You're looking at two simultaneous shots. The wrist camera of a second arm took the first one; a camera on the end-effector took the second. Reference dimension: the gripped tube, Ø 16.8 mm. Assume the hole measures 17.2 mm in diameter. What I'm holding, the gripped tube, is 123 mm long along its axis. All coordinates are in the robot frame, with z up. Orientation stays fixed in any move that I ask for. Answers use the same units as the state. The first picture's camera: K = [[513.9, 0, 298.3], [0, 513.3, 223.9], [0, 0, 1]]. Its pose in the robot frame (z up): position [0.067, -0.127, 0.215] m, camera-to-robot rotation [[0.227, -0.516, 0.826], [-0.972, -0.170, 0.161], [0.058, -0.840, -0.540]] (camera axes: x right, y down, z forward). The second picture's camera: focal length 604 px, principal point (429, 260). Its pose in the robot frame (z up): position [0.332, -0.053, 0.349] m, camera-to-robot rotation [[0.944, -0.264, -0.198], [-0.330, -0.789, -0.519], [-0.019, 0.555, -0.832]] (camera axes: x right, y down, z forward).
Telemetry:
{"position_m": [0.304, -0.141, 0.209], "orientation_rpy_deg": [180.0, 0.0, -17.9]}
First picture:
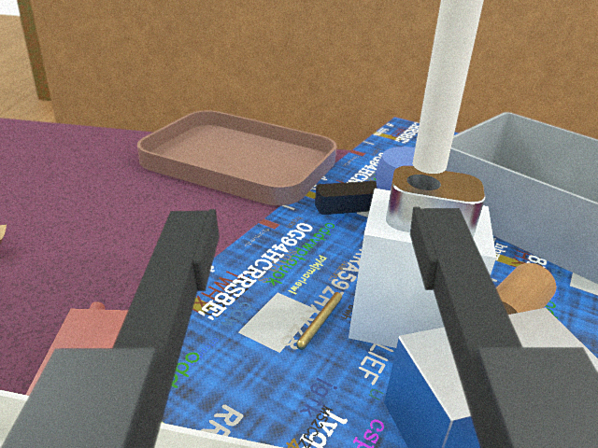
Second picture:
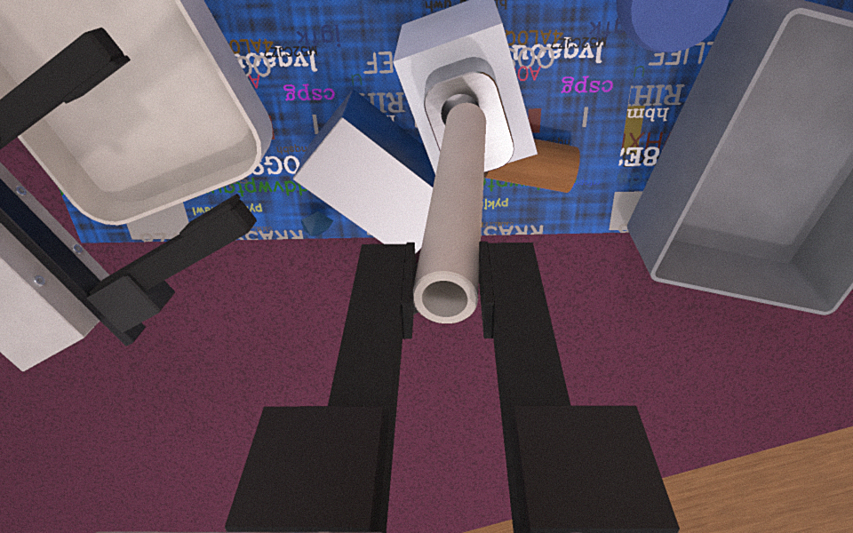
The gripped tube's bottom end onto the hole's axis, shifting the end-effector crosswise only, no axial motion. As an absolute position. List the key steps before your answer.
Now at [0.304, -0.141, 0.209]
Move by [-0.002, 0.001, 0.000]
x: 0.304 - 0.002 = 0.302
y: -0.141 + 0.001 = -0.140
z: 0.209 + 0.000 = 0.209
Answer: [0.302, -0.140, 0.209]
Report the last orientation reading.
[180.0, 0.0, -17.9]
